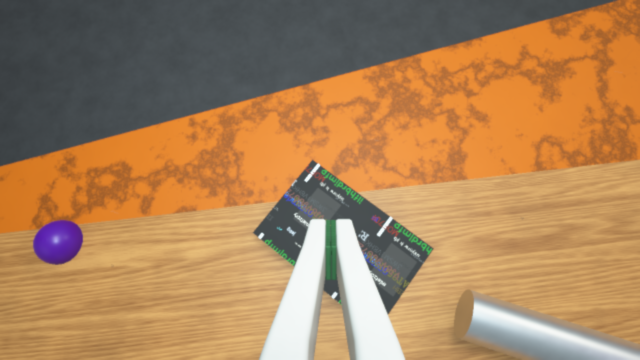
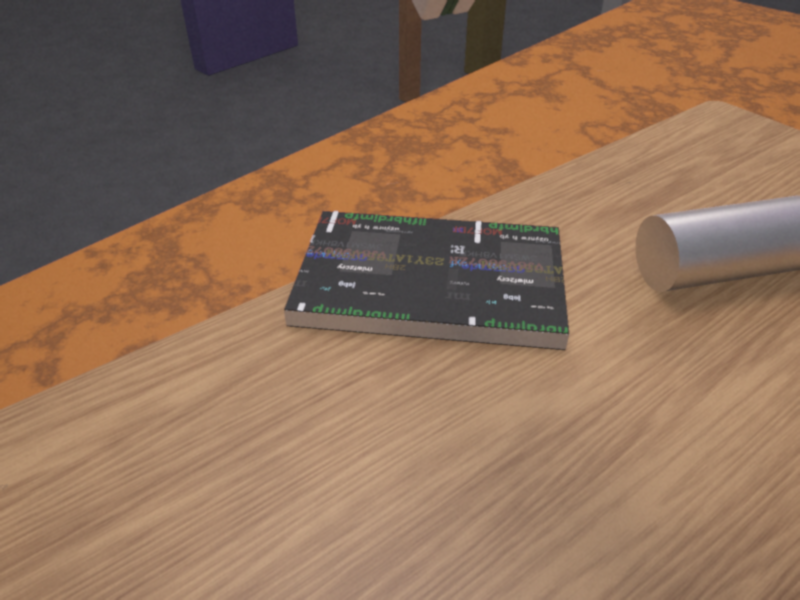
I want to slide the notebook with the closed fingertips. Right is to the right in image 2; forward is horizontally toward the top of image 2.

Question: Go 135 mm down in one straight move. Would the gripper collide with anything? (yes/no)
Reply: yes
